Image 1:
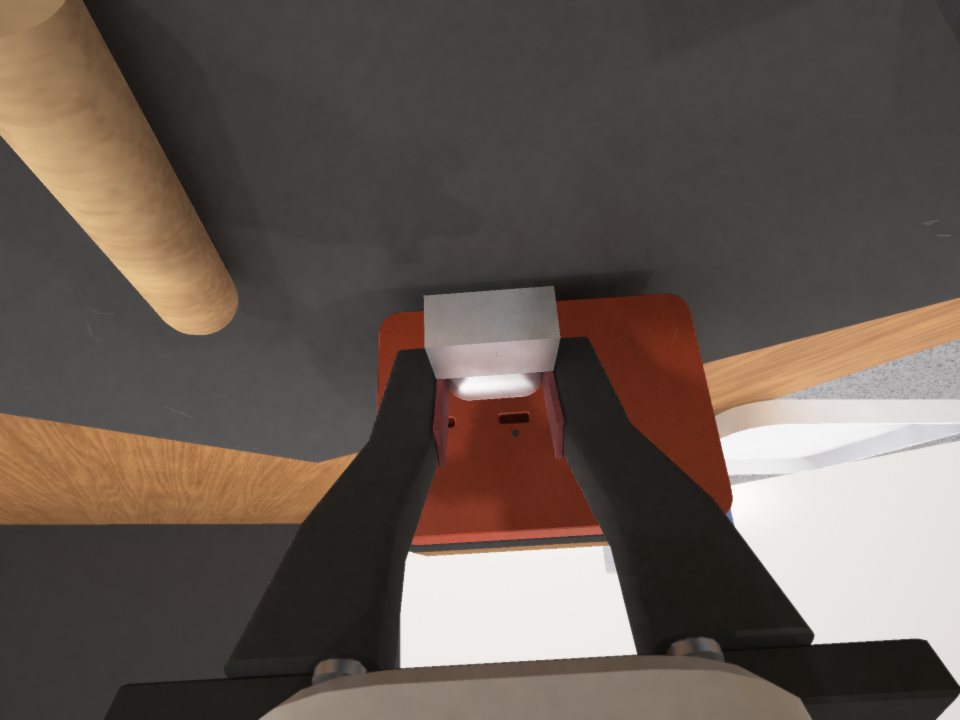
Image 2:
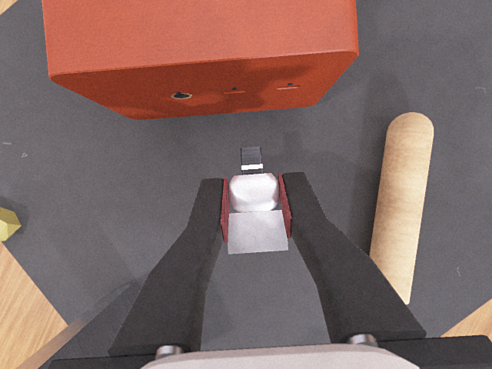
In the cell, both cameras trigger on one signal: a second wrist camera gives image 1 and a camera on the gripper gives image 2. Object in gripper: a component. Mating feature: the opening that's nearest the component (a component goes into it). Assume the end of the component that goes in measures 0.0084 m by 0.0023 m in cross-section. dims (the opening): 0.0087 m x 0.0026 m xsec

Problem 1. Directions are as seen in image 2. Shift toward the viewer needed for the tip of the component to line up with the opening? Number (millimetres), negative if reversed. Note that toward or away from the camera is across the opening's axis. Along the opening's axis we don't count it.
0
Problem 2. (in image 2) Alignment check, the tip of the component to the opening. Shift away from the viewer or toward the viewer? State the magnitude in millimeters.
0 mm
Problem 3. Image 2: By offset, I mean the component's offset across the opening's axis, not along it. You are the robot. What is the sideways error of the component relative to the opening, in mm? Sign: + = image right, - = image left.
+5 mm
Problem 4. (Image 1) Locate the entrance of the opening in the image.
(514, 417)
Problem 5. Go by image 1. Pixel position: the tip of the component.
(495, 392)
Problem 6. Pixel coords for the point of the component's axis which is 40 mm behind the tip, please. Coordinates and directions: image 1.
(490, 319)
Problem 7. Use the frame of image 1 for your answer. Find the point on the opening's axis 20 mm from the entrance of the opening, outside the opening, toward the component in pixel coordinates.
(514, 395)
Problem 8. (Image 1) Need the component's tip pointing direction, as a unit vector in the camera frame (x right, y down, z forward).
[0.05, 0.38, 0.92]
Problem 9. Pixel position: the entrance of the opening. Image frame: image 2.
(234, 91)
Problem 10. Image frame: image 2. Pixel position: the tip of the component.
(250, 147)
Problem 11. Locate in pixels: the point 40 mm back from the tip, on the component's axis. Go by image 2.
(257, 246)
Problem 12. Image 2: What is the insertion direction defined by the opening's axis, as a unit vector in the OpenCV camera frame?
[-0.07, -1.00, -0.03]
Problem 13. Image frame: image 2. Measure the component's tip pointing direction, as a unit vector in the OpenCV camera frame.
[-0.07, -1.00, -0.03]
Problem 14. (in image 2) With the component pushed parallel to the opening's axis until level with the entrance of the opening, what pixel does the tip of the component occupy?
(246, 91)
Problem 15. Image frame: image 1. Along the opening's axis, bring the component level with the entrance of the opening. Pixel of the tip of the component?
(497, 417)
